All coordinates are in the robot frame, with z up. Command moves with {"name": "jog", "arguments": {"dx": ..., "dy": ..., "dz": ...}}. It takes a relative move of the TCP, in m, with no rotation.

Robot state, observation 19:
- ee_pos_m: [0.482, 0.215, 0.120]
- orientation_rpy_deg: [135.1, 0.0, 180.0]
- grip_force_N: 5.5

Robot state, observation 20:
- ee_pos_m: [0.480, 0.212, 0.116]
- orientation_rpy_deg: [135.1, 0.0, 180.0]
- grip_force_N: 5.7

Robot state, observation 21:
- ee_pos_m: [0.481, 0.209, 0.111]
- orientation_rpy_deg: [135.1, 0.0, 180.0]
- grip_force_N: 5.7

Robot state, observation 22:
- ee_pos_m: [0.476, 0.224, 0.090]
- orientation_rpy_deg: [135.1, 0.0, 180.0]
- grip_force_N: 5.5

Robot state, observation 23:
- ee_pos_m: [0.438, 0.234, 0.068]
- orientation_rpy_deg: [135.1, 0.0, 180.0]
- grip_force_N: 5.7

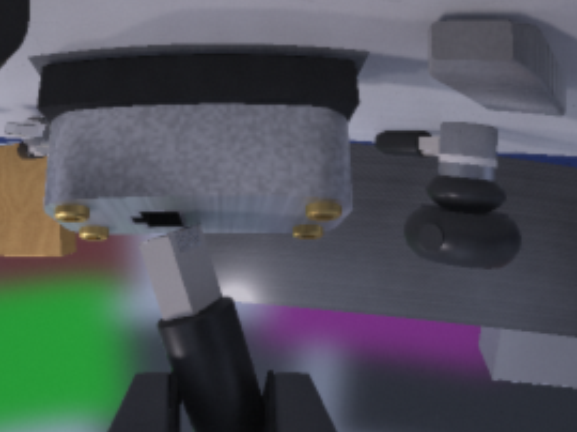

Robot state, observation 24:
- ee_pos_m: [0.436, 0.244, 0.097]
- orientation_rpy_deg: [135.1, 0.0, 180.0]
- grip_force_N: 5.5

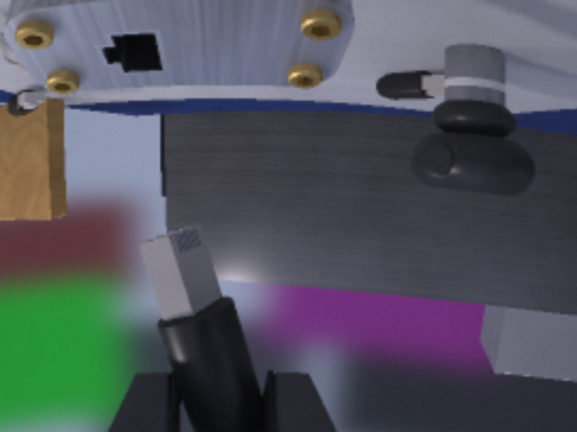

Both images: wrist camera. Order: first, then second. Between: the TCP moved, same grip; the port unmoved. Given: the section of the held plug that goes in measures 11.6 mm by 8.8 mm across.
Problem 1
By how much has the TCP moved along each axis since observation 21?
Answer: [-0.045, 0.035, -0.014]

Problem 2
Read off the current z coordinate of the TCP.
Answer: 0.097

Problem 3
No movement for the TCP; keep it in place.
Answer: {"name": "jog", "arguments": {"dx": 0.000, "dy": 0.000, "dz": 0.000}}
